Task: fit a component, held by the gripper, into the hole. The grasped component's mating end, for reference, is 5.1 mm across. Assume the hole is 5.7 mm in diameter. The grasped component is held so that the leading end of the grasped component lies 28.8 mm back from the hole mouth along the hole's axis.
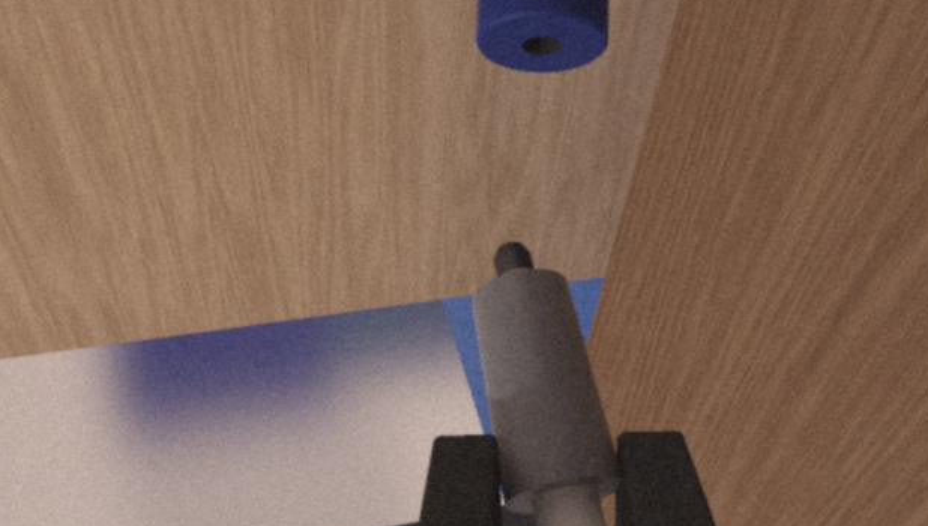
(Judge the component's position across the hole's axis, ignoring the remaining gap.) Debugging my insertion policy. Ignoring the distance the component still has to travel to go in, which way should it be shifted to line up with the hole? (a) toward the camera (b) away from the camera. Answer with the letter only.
b
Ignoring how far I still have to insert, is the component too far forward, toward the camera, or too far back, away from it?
It's too far forward.
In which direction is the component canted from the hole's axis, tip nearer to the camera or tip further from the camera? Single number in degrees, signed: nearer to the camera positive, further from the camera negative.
-18
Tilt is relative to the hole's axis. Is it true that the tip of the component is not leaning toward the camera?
Yes
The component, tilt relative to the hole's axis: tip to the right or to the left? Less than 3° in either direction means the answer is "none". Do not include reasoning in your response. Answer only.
left
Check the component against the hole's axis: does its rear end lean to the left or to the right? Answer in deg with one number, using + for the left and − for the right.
-12
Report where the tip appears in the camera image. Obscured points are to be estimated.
(510, 249)
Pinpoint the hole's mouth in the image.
(541, 46)
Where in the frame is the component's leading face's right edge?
(524, 246)
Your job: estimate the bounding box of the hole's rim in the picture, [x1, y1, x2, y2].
[521, 36, 562, 55]
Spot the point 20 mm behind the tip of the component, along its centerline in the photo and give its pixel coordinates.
(540, 386)
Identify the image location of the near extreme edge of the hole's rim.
(542, 36)
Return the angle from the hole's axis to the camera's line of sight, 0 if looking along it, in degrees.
65
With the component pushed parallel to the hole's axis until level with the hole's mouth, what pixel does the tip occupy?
(515, 42)
